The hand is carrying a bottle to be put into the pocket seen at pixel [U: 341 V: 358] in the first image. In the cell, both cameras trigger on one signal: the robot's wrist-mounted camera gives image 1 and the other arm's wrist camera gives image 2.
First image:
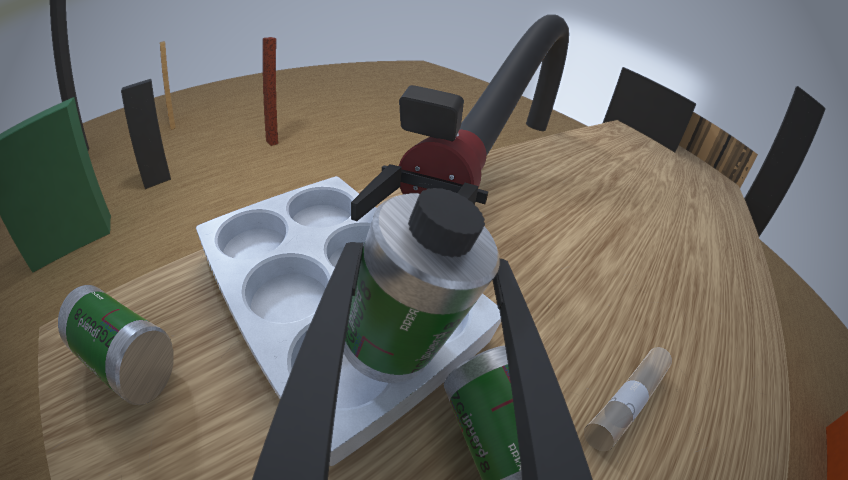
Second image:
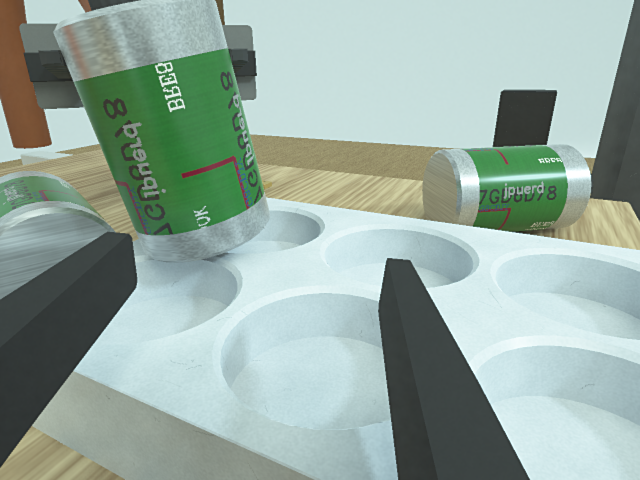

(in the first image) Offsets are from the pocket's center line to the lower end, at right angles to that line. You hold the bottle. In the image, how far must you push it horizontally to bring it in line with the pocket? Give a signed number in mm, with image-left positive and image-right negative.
+25.6 mm
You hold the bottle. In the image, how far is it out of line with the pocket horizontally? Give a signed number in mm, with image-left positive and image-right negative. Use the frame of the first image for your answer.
-25.6 mm
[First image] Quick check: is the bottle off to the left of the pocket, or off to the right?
It's off to the right.
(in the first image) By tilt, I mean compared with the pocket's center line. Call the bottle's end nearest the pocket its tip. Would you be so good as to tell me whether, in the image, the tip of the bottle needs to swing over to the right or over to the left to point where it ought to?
It needs to swing 10.6° over to the right.
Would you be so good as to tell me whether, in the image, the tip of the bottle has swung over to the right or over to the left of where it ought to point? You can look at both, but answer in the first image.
It has swung 10.6° over to the left.
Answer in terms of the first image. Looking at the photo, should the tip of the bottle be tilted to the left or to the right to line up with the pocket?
To the right.
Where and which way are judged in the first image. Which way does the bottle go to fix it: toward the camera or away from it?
Toward the camera, 10.5 mm.
